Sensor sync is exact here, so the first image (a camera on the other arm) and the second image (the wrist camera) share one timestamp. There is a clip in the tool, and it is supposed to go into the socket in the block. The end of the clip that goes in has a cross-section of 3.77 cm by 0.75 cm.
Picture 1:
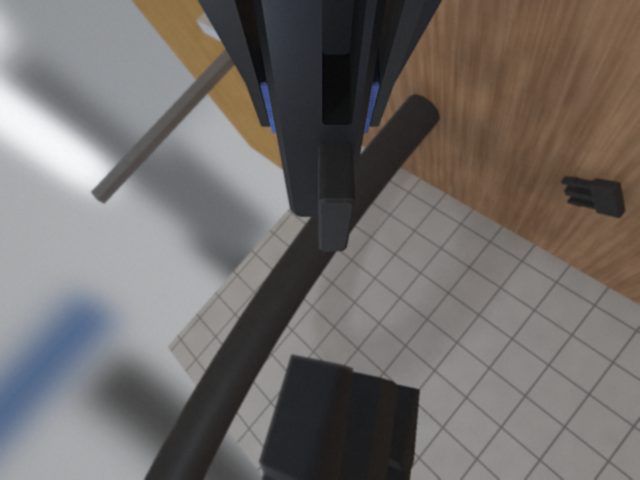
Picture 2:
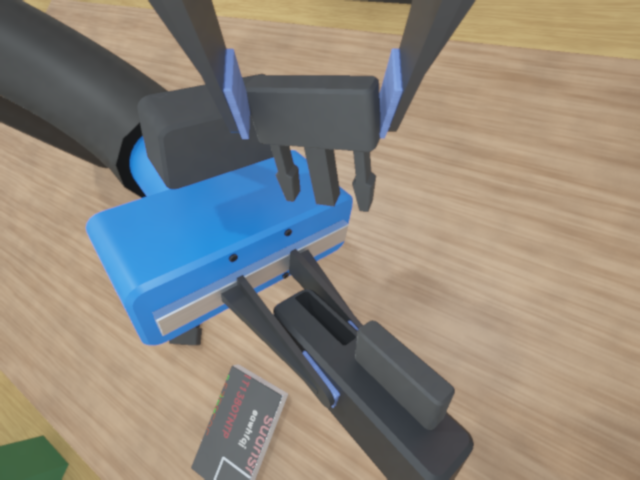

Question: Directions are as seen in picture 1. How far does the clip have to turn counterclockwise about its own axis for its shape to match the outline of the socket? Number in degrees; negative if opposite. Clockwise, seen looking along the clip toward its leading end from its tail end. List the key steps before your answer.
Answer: Across its leading end, its midline runs from (346, 370) to (391, 380)
Matched to the socket, that would run from (344, 369) to (392, 380)
So it's rolled about 29° counterclockwise
So: -29
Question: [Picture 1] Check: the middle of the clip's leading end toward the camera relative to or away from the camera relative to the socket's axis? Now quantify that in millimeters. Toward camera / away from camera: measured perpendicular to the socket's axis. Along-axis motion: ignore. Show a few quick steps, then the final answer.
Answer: Picture 1: leading end at (368, 375), socket at (340, 68)
Picture 2: leading end at (328, 200), socket at (323, 316)
Let g be the gap along the axis, d the offset away from picture 1's camera, and s the offset to the right in picture 1
s ≈ 3.1 mm
In picture 1 it looks 43.5 mm out along the axis: 0.68 g + 0.73 d - 0.02 s = 43.5
In picture 2 it looks 44.1 mm out along the axis: 0.64 g - 0.54 d + 0.55 s = 44.1
Solving: g = 65.3 mm, d = -1.1 mm
So: toward, 1.1 mm
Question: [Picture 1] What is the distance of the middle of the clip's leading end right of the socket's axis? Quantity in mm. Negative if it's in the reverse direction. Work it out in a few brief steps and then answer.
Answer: Leading end at (368, 375), socket at (340, 68)
Gap along the axis ≈ 65.2 mm
Pushed straight in, it lands at (353, 62)
Its miss has a component of 13.7 px right
Scale that way ≈ 4.48 px/mm
Offset = 13.7 / 4.48 = 3.1 mm
So: 3.1
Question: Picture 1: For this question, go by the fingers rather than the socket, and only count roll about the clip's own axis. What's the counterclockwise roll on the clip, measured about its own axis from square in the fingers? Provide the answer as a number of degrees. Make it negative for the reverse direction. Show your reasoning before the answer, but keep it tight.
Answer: Across its leading end, its midline runs from (346, 370) to (391, 380)
Square in the fingers, that would run from (351, 372) to (386, 378)
So it's rolled about 22° clockwise
So: -22
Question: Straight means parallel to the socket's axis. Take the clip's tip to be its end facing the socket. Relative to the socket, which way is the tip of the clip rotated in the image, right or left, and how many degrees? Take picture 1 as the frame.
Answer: Right, 12 degrees
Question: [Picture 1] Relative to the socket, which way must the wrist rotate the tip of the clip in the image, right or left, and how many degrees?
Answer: Left, 12 degrees
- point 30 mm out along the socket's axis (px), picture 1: (343, 184)
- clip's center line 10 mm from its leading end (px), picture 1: (356, 446)
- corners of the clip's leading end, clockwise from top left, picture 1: (288, 353), (341, 364), (421, 389), (383, 381)
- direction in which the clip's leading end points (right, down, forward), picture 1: [0.21, -0.91, 0.35]
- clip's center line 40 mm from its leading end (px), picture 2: (310, 101)
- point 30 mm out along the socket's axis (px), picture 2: (324, 271)
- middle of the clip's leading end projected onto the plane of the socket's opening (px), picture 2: (326, 311)
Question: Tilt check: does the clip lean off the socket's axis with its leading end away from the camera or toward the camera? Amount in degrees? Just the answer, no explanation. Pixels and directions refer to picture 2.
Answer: away, 9°
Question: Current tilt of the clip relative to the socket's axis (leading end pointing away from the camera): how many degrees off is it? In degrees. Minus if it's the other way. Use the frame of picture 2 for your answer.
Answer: 9
